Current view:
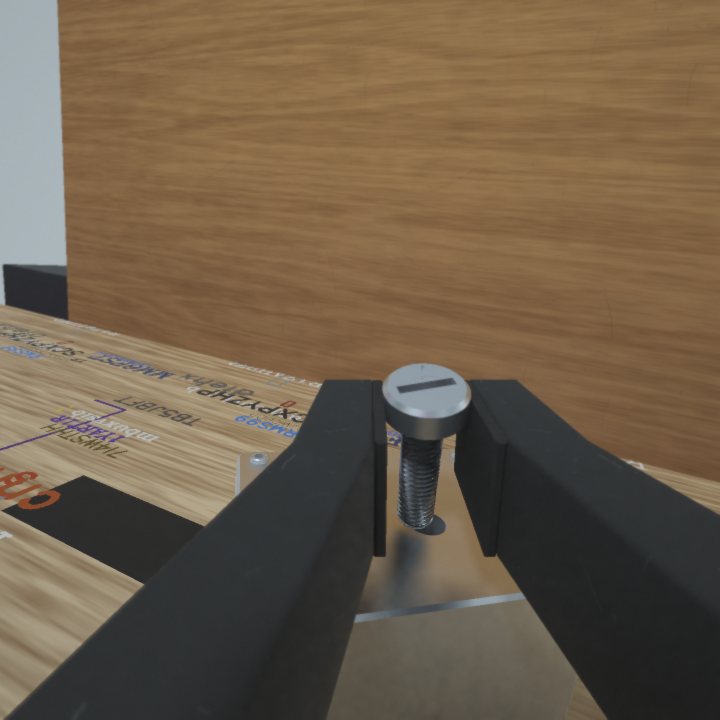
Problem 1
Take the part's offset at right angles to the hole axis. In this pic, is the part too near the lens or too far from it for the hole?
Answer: Too near
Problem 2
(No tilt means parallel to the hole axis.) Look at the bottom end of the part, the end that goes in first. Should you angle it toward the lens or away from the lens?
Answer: toward
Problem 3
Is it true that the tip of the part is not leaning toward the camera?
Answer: Yes
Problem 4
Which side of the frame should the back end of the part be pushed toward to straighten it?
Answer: Right
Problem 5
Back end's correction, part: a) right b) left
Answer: a
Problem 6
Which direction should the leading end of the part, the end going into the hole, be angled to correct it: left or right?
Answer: left
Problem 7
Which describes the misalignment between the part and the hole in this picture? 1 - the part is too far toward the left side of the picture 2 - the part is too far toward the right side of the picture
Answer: 1
